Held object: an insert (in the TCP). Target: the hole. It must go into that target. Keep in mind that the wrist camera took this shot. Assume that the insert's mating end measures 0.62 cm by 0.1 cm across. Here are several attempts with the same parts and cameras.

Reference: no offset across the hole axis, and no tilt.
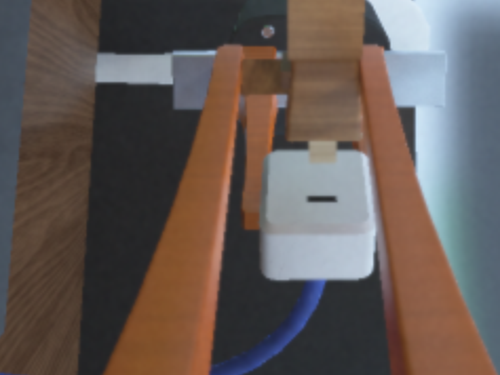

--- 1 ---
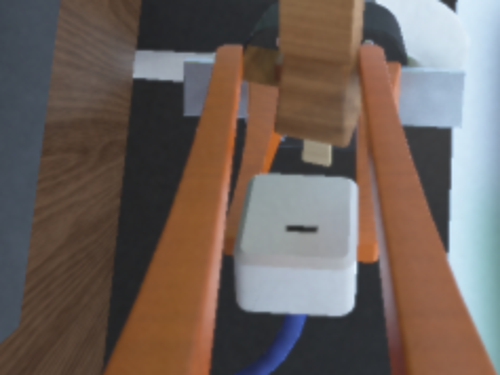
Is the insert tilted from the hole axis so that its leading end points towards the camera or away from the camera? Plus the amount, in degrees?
towards, 0.4°
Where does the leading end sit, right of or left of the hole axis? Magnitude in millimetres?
right, 3 mm
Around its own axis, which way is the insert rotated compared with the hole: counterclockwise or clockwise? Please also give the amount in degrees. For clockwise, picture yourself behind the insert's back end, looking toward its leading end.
clockwise, 12.2°
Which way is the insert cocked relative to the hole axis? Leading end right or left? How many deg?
left, 1.0°
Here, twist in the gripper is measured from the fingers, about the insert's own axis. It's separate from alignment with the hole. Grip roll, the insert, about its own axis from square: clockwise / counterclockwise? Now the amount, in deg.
clockwise, 16.9°

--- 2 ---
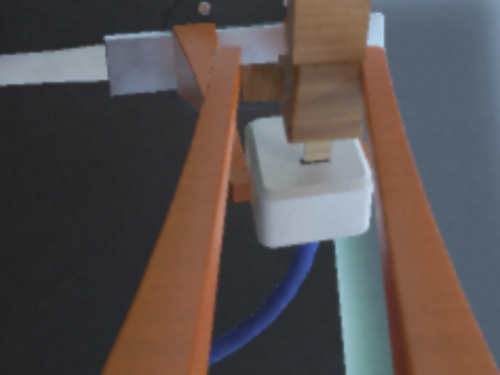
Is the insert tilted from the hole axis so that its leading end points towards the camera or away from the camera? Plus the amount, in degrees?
away, 1.6°
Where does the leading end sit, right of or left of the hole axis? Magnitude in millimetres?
0 mm
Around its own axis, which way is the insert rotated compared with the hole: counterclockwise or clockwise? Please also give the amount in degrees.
clockwise, 1.3°
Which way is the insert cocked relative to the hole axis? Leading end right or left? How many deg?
left, 1.5°
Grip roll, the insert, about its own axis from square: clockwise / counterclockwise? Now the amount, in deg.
counterclockwise, 9.2°

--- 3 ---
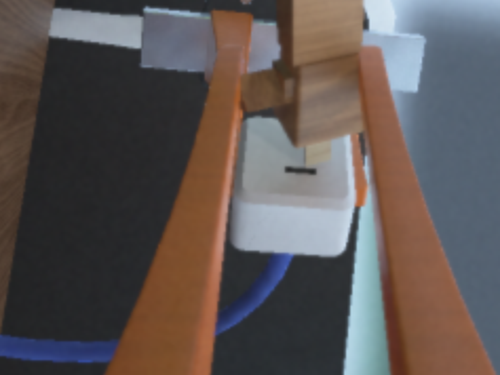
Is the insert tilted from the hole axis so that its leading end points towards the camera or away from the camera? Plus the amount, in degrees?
towards, 0.6°
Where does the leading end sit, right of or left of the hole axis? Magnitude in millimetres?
right, 3 mm
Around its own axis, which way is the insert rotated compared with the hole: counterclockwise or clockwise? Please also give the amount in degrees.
counterclockwise, 20.8°
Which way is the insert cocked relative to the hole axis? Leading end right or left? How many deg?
right, 7.0°
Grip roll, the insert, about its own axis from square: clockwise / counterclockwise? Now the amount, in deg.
counterclockwise, 20.8°

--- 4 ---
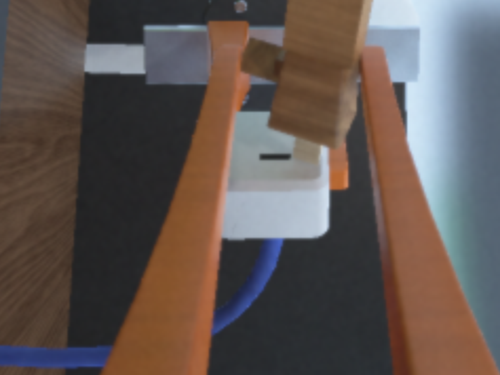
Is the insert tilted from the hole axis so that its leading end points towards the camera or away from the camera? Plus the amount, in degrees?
away, 1.0°
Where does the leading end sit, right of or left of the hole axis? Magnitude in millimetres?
right, 7 mm
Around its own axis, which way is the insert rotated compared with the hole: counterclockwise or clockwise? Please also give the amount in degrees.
clockwise, 20.1°
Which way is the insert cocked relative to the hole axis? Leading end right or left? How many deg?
left, 6.7°
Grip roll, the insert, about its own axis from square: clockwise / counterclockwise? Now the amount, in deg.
clockwise, 20.2°

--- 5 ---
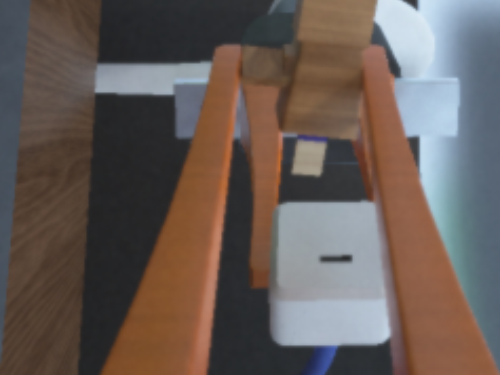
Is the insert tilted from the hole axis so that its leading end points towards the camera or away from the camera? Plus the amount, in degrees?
towards, 16.3°
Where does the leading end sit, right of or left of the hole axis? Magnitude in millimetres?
left, 7 mm
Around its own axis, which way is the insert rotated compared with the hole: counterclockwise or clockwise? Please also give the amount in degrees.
counterclockwise, 5.1°
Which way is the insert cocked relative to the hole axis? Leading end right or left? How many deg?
left, 8.4°
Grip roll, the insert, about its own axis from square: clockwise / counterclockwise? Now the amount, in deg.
counterclockwise, 6.3°

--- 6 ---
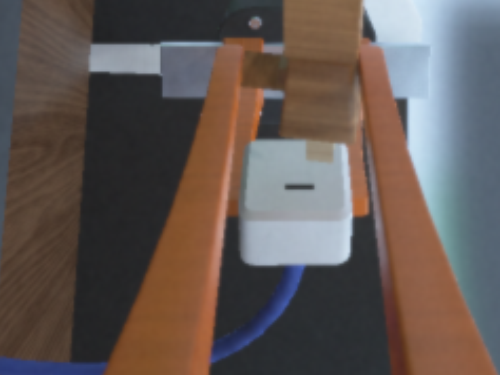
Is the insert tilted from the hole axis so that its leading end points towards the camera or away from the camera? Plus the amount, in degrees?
away, 0.7°
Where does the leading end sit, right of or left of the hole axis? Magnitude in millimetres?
right, 4 mm
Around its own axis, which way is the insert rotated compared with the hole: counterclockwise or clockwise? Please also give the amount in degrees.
clockwise, 9.6°
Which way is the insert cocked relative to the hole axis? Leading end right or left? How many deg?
left, 0.5°
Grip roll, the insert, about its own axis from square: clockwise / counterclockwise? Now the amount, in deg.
clockwise, 9.6°

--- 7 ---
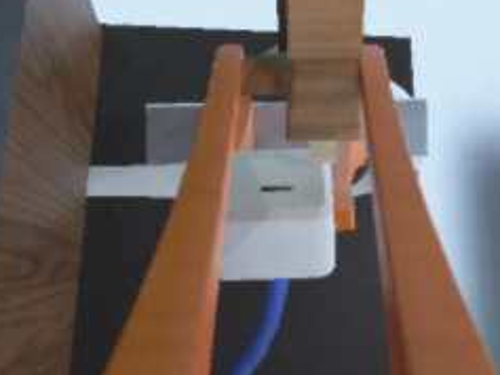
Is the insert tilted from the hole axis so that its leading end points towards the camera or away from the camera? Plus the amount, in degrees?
away, 11.0°
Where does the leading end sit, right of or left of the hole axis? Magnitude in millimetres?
right, 10 mm
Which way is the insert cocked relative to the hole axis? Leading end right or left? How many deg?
left, 1.1°
